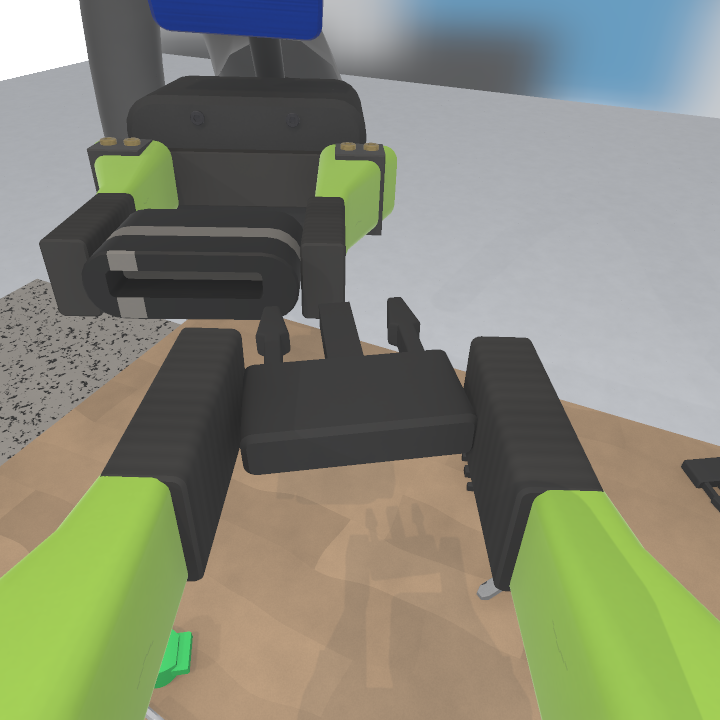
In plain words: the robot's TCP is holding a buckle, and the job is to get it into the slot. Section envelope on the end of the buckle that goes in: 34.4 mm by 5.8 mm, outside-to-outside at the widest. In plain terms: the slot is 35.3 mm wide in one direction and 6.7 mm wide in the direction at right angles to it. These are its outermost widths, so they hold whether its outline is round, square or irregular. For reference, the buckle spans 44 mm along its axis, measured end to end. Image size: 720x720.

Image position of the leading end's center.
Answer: [334, 313]
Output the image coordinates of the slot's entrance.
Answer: [185, 285]
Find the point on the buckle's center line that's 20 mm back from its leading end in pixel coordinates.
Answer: [344, 363]
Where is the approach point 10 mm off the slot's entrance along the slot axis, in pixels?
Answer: [174, 305]
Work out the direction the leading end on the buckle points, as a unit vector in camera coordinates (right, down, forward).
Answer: [-0.13, -0.56, 0.82]
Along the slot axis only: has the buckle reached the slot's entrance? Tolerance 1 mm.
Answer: No
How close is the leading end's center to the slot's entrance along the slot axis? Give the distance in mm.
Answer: 7 mm
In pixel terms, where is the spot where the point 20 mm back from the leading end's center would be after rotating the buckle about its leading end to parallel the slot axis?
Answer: [333, 362]
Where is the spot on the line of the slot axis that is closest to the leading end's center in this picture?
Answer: [178, 298]
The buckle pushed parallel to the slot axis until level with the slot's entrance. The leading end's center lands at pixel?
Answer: [334, 299]
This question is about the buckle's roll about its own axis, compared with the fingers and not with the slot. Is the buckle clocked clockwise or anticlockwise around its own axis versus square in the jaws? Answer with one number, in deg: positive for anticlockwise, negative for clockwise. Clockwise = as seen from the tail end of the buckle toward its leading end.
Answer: 2
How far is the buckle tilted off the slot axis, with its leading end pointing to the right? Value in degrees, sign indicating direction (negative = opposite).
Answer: -6
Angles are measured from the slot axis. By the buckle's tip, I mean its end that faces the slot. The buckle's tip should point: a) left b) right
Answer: b
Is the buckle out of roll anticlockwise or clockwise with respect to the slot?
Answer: Anticlockwise
